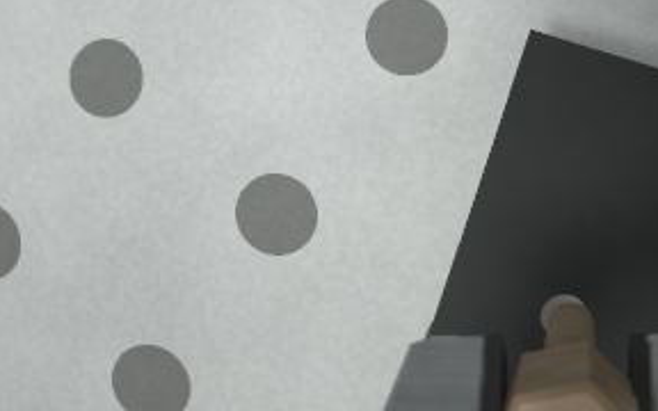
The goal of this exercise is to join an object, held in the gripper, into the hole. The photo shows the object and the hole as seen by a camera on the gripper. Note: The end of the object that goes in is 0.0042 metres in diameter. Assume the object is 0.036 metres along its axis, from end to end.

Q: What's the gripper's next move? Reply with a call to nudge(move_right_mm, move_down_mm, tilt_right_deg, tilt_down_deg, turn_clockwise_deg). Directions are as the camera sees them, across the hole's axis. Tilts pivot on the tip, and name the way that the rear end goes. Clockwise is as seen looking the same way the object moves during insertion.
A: nudge(0.0, 0.5, 4, -7, 0)
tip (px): (570,323)
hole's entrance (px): (564,317)
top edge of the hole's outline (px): (564,294)
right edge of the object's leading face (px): (593,323)
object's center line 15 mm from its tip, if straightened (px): (582,343)
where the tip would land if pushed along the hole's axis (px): (564,312)
